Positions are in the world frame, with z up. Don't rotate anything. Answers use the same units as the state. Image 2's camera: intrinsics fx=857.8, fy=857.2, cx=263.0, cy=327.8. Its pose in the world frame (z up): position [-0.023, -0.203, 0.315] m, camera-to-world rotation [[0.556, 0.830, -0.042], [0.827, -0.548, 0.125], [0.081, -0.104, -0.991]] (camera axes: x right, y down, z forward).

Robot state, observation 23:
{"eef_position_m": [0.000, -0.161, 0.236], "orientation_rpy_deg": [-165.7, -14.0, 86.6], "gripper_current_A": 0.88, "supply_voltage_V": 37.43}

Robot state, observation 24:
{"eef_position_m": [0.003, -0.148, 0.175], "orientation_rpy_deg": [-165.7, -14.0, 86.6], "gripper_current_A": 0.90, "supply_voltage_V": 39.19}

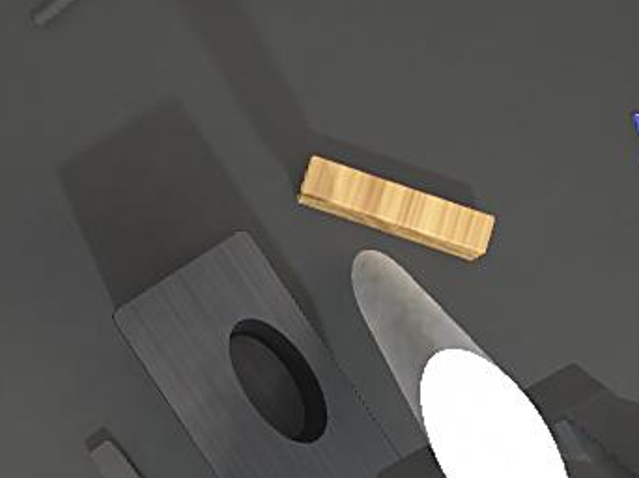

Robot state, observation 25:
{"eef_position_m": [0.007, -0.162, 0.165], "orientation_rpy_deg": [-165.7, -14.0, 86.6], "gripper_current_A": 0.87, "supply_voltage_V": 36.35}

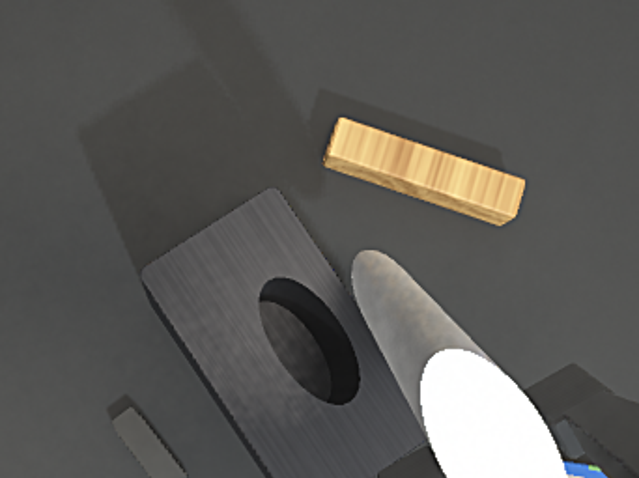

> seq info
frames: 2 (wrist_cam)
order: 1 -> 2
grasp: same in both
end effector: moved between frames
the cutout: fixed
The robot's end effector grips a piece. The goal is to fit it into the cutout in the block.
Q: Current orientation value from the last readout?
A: [-165.7, -14.0, 86.6]

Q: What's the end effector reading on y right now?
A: -0.162 m

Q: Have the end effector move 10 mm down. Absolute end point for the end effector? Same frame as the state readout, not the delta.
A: [0.007, -0.162, 0.155]

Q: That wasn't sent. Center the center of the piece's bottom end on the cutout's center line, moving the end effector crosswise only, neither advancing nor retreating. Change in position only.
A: [-0.007, -0.024, 0.000]
